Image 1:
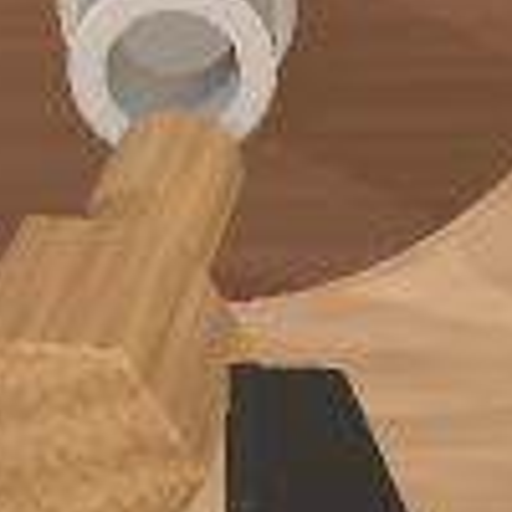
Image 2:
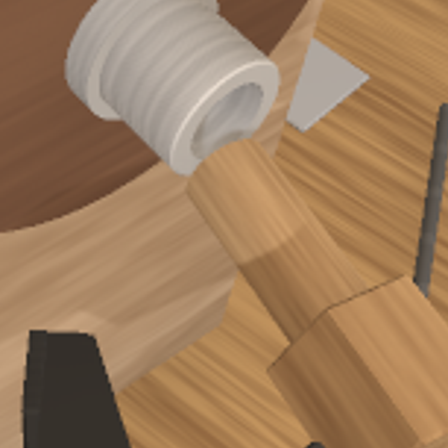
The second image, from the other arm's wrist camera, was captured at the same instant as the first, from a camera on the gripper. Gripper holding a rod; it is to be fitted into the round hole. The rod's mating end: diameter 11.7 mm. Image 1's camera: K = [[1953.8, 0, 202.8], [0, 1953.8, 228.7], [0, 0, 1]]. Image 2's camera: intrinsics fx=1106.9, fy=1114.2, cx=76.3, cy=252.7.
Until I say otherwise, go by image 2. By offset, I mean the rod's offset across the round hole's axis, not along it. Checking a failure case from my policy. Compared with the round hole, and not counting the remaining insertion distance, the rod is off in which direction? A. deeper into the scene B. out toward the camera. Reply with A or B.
A

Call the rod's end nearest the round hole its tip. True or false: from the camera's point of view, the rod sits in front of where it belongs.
False

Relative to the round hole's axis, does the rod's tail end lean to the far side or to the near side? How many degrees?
5 deg to the near side

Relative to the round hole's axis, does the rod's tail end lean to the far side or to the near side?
Near side
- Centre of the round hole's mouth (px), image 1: (172, 73)
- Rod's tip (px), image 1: (178, 167)
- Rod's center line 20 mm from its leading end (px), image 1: (129, 280)
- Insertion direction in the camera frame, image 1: [0.02, -0.48, 0.88]
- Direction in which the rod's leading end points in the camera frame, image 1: [0.19, -0.48, 0.86]
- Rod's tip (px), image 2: (224, 170)
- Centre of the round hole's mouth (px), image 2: (227, 121)
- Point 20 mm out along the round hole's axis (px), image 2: (338, 226)
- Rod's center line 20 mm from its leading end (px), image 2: (308, 286)
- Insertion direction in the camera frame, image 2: [-0.60, -0.67, 0.43]
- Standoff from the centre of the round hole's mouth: 1.3 mm
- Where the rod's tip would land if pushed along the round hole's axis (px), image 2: (217, 164)
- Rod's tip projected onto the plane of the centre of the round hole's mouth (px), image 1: (179, 161)

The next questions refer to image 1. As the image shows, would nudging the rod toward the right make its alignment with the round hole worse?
Yes
